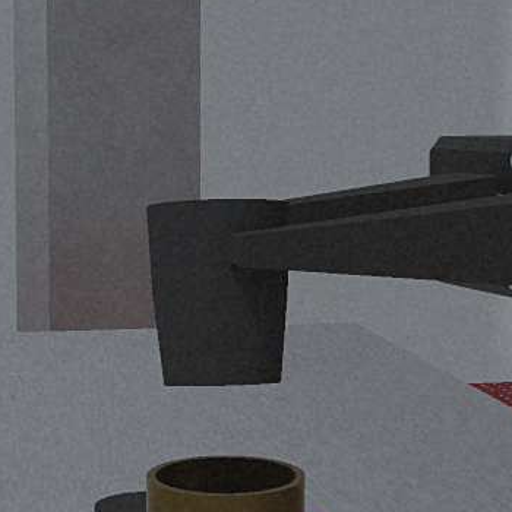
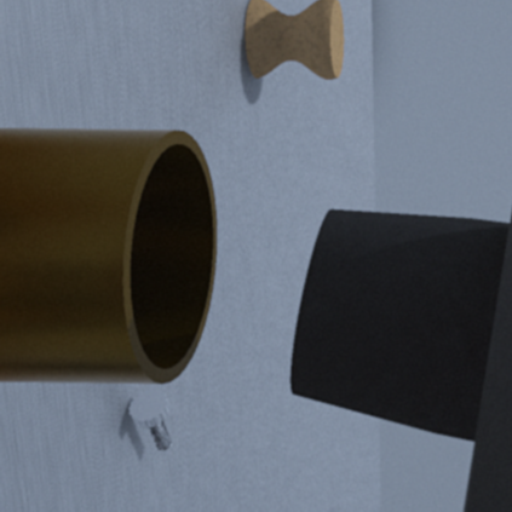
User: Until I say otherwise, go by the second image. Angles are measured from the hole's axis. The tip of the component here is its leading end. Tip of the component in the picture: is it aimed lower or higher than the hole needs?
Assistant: higher
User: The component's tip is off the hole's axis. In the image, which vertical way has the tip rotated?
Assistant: Up
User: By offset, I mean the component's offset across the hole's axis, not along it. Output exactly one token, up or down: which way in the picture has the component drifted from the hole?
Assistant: down
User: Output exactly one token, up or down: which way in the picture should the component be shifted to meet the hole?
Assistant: up
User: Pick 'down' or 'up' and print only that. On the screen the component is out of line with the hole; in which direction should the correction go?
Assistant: up
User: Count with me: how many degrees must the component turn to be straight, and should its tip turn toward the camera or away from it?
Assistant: 4 degrees, away from the camera.
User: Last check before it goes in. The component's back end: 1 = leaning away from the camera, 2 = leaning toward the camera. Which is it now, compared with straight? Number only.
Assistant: 1
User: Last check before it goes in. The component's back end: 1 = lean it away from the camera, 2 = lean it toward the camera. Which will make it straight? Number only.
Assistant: 2
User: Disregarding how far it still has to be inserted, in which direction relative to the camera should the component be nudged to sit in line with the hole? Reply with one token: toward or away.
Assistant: toward
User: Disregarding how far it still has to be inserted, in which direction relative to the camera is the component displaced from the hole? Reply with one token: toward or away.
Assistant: away
